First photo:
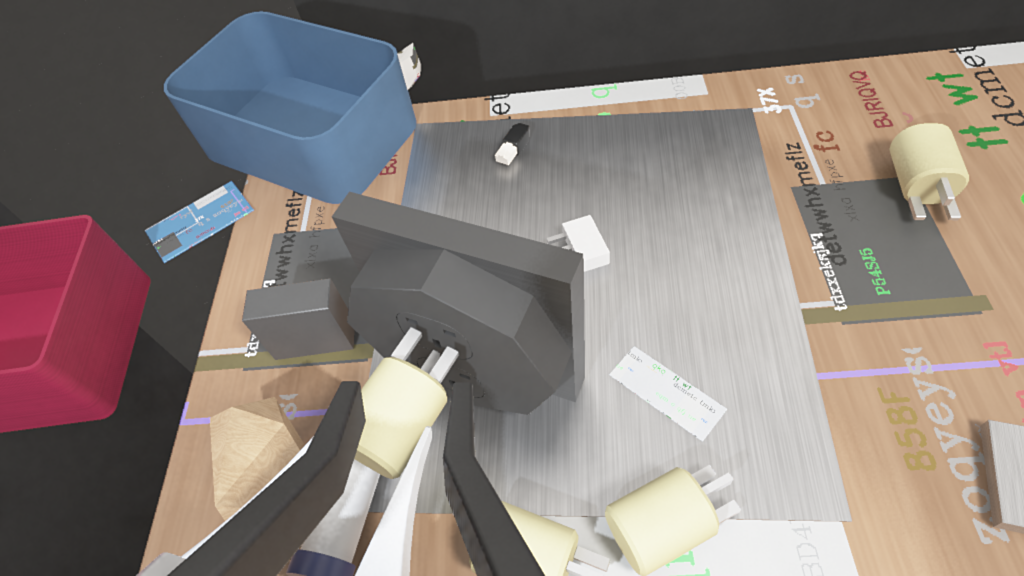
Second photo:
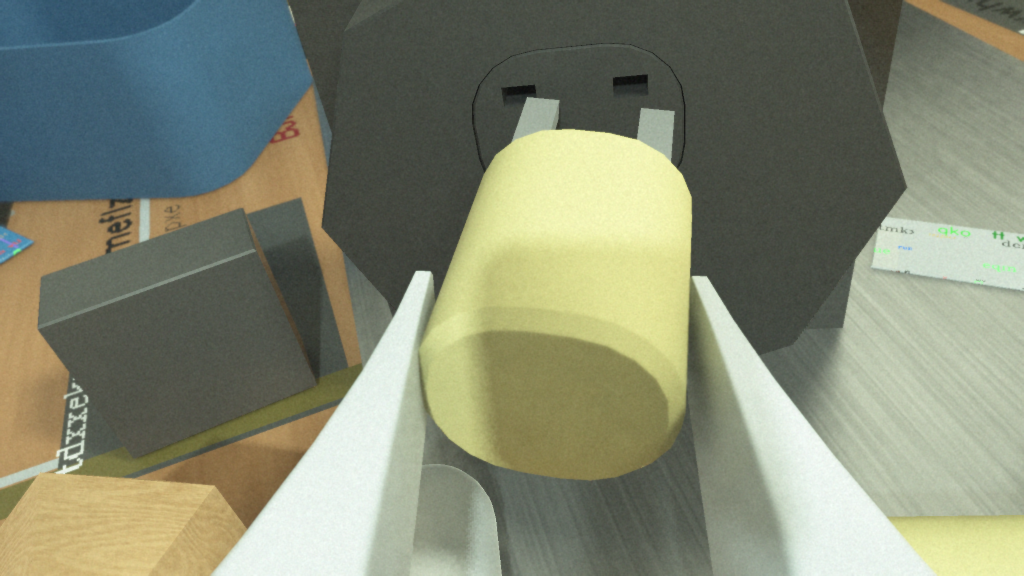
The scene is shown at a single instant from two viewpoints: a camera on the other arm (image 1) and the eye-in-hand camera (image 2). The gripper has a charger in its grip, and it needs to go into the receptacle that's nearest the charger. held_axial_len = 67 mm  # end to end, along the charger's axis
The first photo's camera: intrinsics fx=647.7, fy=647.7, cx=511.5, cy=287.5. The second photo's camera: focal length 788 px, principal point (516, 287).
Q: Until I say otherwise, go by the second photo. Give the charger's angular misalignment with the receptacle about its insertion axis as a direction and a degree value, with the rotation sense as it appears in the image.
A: clockwise 8.3 deg
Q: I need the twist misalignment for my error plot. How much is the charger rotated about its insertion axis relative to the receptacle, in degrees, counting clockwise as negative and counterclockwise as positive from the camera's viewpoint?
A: -8.3°
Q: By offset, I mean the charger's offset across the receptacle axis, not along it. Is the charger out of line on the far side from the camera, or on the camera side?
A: On the far side from the camera, 2 mm.
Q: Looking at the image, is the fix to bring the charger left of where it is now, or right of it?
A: The fix is to bring it left.
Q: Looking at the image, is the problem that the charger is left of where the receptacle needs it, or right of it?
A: It's right of it.
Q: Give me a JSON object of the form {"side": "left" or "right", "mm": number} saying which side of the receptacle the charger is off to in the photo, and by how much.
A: {"side": "right", "mm": 4}
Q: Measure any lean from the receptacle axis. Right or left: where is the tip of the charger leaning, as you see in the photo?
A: right
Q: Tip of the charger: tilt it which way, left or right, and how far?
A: 6.0° to the left
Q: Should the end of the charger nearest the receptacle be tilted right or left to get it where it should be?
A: left
